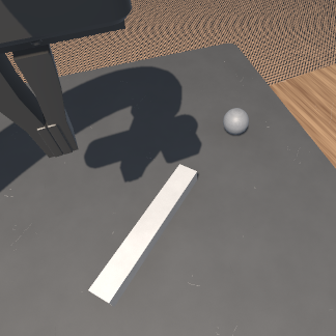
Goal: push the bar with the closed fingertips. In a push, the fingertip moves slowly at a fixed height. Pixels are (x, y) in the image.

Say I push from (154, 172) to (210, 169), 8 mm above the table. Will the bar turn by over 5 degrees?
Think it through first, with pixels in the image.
In the image, it goes mostly right.
The center of mass is at (150, 226).
The push's line passes above the center of mass.
Pushing right, above the center of mass, turns it clockwise.
Answer: Yes
